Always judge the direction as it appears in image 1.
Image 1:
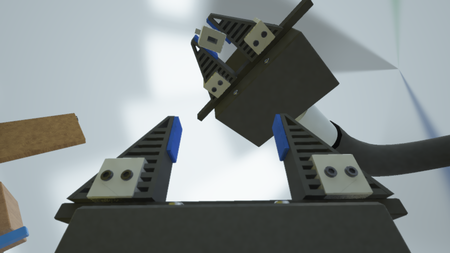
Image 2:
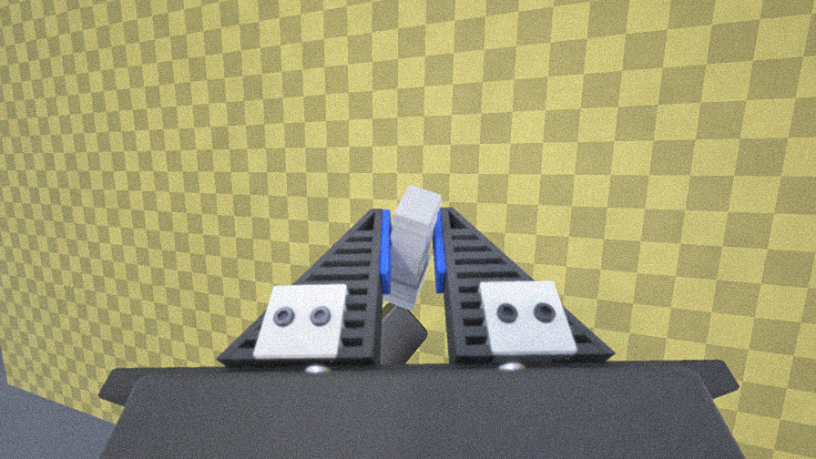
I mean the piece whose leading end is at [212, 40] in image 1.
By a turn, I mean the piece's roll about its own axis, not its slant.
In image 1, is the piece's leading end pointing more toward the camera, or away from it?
toward
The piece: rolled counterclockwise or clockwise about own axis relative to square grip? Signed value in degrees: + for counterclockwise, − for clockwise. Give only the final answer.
20.7
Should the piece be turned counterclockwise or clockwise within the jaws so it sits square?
clockwise
